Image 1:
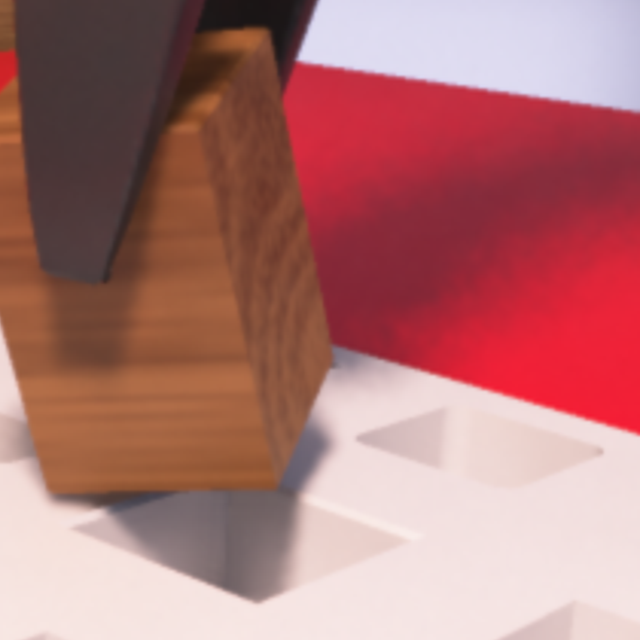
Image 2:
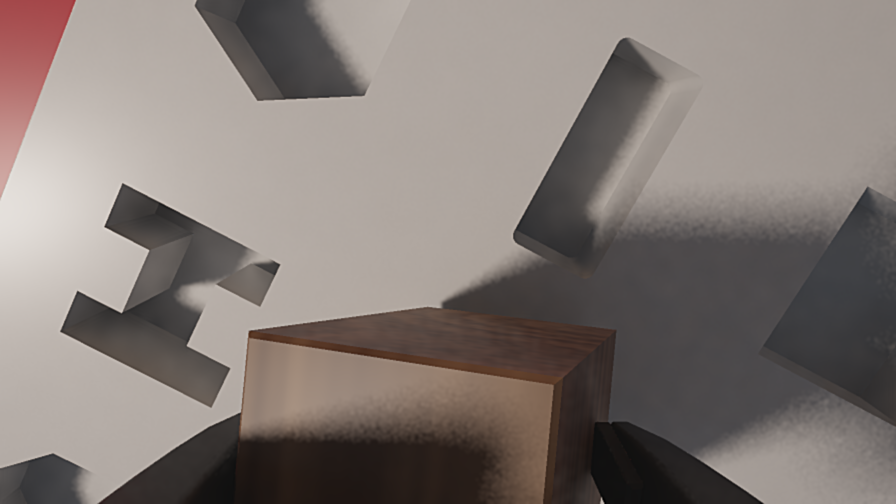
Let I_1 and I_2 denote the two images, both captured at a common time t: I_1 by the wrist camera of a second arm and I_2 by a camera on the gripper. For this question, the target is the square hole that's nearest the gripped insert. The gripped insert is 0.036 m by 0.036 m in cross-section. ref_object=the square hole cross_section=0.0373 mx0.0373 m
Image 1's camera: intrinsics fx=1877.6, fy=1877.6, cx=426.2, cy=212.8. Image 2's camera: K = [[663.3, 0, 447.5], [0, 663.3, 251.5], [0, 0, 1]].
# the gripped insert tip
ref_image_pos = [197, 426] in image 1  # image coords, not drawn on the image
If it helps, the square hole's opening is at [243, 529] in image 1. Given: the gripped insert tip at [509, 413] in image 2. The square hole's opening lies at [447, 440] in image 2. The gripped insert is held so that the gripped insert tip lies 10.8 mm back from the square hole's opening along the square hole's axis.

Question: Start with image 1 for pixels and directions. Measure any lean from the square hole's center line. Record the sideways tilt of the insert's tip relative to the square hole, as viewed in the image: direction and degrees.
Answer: Right, 15°
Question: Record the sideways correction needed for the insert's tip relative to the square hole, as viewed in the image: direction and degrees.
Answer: Left, 15°
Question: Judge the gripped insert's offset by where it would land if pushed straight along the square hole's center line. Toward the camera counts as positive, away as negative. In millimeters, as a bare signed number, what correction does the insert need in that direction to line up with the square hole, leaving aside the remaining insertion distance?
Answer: 14.4
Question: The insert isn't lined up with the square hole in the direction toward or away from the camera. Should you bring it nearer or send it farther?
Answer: Nearer
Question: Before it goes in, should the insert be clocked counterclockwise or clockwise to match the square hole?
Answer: clockwise
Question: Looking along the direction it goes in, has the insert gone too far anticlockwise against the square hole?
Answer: Yes
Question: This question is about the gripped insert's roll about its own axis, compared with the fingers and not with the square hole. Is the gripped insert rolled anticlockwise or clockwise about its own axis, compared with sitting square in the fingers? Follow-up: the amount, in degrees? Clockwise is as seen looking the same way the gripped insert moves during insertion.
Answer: 3° clockwise
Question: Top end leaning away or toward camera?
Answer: toward
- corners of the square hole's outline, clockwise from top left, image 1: [64, 523], [232, 470], [416, 535], [256, 600]
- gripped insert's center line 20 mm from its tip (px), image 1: [170, 315]
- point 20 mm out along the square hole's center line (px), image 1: [254, 401]
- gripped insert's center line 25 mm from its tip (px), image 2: [469, 445]
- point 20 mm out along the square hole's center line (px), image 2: [441, 492]
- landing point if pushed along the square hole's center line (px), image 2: [507, 390]
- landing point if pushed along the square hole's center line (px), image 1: [192, 492]
